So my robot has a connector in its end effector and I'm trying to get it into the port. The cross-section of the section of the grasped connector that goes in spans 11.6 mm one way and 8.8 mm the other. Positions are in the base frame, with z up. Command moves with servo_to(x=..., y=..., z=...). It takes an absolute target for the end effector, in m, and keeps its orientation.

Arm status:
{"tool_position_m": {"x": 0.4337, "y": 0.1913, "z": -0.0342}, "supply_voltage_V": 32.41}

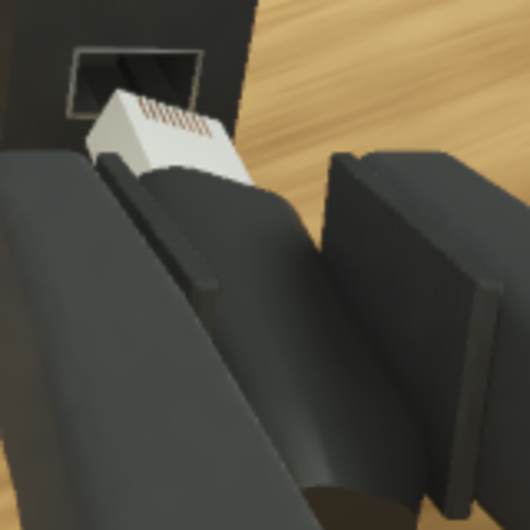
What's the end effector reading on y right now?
0.1913

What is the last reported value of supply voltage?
32.41 V
